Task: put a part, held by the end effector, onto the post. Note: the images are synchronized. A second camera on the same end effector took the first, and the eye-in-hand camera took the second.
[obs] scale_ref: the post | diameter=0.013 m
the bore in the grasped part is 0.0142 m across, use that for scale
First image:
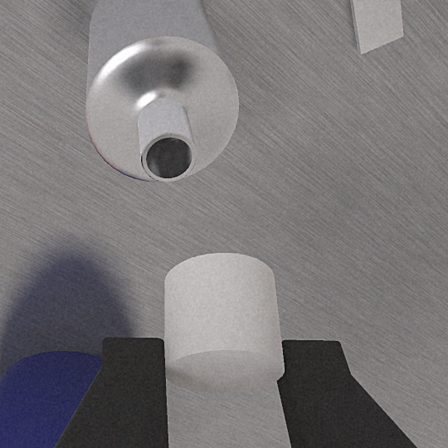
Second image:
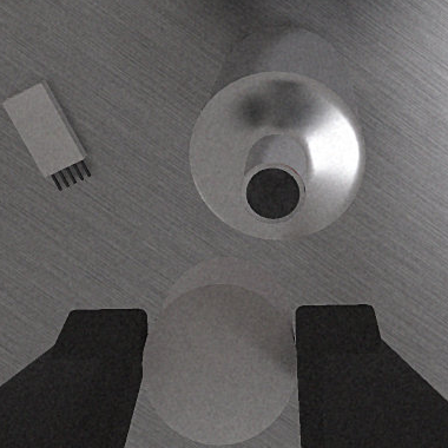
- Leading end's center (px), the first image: (218, 281)
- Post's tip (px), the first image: (169, 158)
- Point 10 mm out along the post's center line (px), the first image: (173, 182)
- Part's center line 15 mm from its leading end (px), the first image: (222, 362)
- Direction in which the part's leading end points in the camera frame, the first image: [0.03, -0.88, 0.48]
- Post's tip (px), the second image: (272, 193)
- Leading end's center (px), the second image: (226, 323)
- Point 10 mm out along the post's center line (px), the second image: (270, 215)
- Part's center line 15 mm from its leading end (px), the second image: (220, 358)
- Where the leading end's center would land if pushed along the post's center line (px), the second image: (249, 201)
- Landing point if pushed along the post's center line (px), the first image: (190, 152)
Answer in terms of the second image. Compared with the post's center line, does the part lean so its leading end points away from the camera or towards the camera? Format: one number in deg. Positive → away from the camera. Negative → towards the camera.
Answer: 17
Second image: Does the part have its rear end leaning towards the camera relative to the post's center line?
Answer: Yes
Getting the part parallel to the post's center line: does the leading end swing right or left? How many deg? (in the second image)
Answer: Right, 1°
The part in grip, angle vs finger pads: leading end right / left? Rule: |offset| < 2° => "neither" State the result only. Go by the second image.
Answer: neither
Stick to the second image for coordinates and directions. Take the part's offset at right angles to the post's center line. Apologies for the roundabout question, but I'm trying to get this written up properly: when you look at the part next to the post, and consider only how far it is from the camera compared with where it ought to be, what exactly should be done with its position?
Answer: Move it closer to the camera
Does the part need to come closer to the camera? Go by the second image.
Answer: Yes.
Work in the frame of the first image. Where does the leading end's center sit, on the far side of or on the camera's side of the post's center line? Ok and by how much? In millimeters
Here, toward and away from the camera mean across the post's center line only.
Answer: 0 mm
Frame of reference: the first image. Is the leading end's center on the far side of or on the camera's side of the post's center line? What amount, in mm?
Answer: 0 mm
